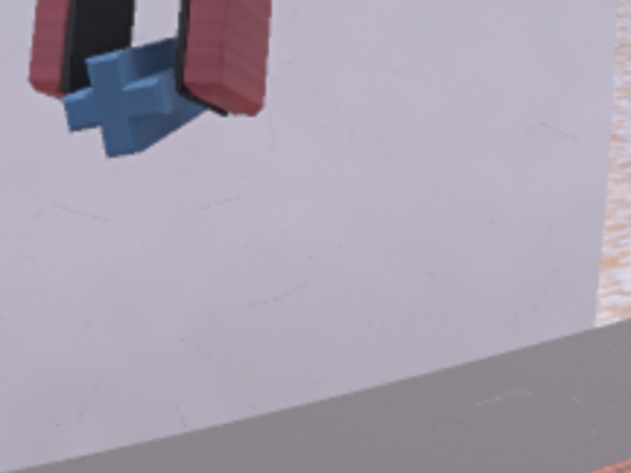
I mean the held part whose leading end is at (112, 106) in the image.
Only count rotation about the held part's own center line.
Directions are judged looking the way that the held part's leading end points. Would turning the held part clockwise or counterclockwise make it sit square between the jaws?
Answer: counterclockwise

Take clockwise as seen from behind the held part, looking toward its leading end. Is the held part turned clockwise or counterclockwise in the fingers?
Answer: clockwise
